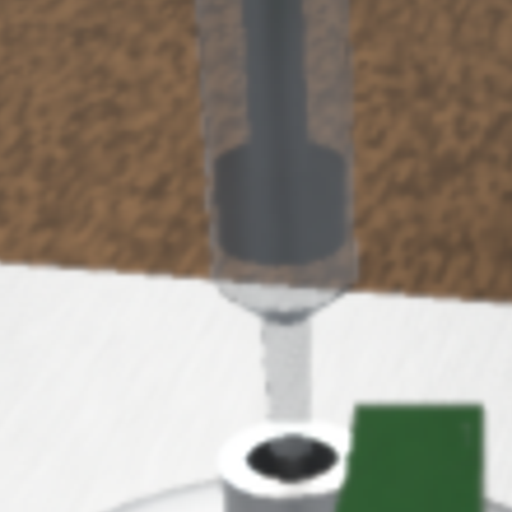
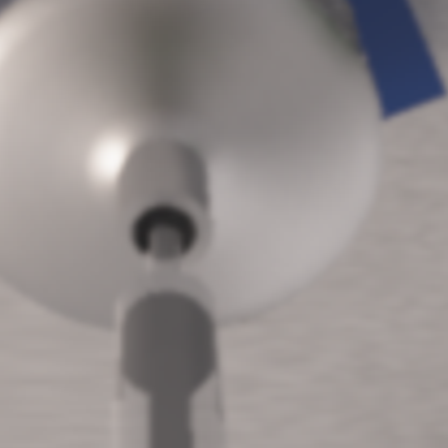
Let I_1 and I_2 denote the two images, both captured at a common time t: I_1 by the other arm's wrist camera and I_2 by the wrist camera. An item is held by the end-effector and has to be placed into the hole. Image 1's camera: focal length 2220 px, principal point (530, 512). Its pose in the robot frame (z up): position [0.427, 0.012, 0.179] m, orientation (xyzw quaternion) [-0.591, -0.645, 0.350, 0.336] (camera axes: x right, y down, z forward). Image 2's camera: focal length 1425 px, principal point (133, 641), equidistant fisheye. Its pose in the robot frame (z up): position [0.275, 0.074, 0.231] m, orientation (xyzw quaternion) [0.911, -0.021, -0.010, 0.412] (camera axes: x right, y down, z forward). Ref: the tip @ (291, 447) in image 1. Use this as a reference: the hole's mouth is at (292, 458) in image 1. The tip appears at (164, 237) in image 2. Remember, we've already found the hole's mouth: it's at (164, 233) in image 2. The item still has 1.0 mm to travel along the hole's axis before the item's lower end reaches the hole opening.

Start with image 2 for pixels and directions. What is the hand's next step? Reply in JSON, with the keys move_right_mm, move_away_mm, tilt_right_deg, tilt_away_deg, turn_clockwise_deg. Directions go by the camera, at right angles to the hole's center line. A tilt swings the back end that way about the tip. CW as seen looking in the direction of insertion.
{"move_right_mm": 0.0, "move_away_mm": 0.0, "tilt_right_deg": 0, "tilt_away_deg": 0, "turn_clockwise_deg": 0}
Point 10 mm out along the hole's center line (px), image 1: (287, 348)
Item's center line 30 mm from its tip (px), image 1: (276, 95)
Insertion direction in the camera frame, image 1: [-0.02, 0.85, 0.53]
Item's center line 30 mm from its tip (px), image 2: (169, 394)
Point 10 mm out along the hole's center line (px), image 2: (165, 279)
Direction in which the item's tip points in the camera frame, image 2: [0.00, -0.75, 0.66]
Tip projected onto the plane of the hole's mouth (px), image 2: (164, 233)
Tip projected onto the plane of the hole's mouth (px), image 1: (292, 458)
